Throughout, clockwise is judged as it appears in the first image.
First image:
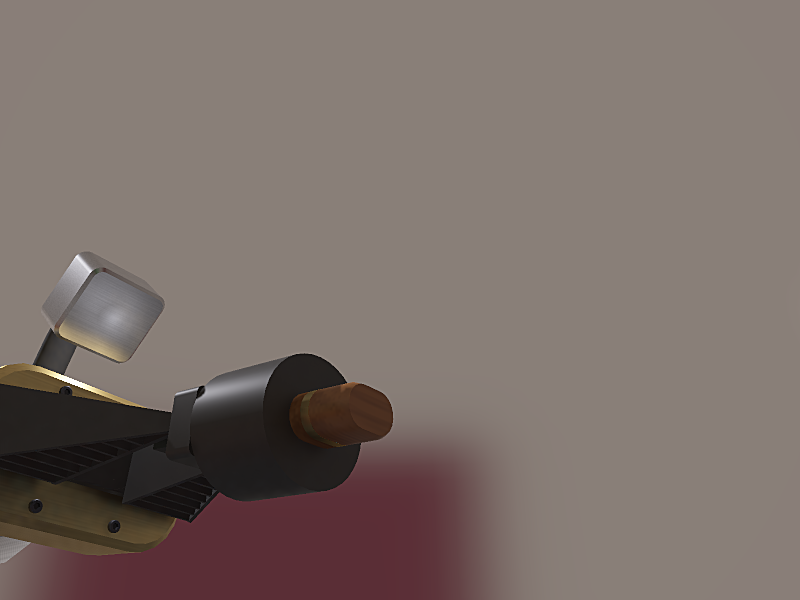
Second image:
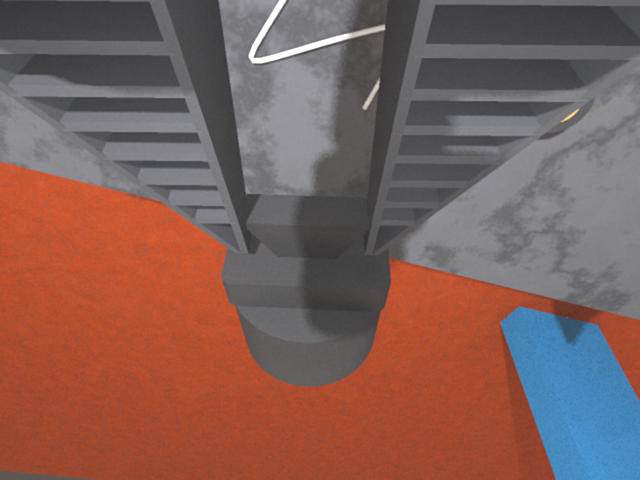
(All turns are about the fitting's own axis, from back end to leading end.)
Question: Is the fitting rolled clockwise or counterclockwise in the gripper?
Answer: Counterclockwise

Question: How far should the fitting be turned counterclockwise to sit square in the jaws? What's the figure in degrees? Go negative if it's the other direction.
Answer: -2.0

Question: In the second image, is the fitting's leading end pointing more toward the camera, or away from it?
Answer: Away
